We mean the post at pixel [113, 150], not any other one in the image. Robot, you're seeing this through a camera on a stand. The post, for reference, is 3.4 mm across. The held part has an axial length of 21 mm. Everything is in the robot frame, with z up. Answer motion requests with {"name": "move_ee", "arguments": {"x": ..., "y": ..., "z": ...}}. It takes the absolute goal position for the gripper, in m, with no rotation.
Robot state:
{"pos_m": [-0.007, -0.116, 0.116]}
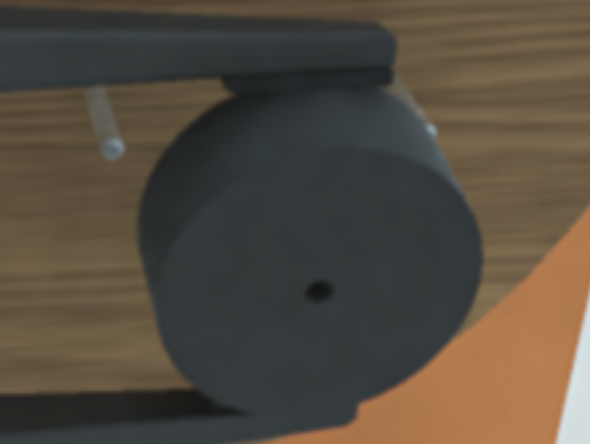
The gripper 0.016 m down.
{"name": "move_ee", "arguments": {"x": -0.007, "y": -0.116, "z": 0.100}}
